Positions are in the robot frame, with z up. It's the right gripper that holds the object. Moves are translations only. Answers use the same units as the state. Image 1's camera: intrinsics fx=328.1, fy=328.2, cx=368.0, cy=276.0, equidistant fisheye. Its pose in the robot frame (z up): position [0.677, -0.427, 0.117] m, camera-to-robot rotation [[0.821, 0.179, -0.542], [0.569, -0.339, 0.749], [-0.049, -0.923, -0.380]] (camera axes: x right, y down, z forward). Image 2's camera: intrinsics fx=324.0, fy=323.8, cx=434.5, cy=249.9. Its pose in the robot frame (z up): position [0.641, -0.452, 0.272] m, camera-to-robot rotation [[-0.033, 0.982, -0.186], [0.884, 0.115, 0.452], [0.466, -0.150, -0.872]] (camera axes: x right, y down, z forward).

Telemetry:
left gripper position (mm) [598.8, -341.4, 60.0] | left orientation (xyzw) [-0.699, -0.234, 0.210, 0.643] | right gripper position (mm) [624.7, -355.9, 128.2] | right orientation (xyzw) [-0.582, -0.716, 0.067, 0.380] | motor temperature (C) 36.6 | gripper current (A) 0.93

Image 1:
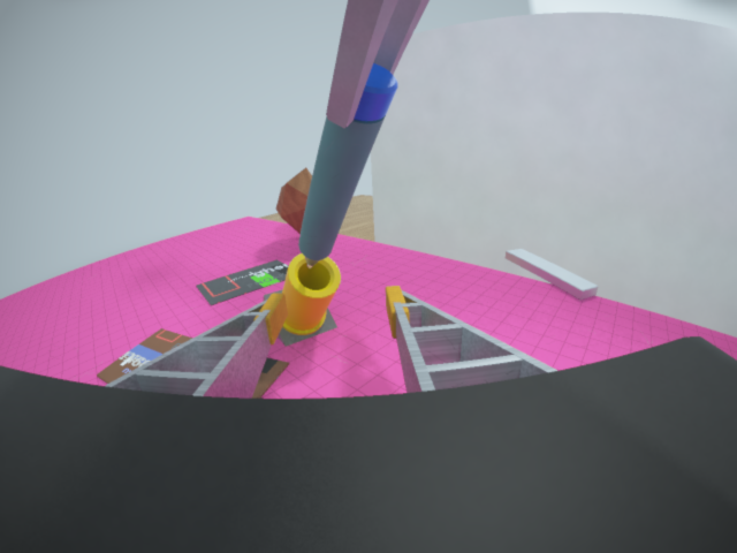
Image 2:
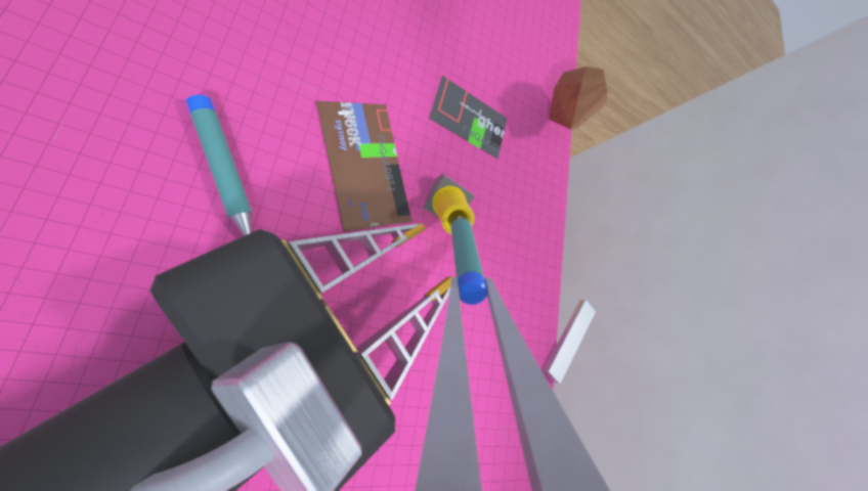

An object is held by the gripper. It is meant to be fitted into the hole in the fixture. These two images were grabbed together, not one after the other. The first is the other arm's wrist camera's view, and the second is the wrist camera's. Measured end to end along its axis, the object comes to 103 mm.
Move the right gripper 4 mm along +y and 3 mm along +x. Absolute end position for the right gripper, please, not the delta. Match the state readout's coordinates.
[627.7, -351.9, 128.2]
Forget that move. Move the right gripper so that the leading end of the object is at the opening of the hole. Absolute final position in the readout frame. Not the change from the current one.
[626.1, -354.4, 124.1]
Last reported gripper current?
0.93 A
